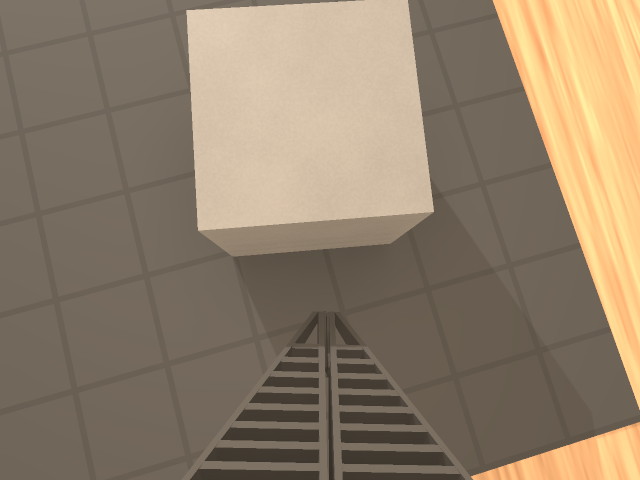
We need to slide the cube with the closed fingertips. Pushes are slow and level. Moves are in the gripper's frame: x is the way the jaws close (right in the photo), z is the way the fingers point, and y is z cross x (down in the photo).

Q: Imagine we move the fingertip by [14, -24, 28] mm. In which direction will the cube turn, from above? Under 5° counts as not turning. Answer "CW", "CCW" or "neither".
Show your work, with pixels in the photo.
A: The push goes from [326, 317] to [371, 204].
In the photo, it goes mostly up.
The center of mass is at [306, 147].
The push's line passes right of the center of mass.
Pushing up, right of the center of mass, turns it counterclockwise.
Answer: CCW

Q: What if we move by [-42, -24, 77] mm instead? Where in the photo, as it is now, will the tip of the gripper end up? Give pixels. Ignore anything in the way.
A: [222, 124]

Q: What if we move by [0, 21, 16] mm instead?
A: [322, 319]
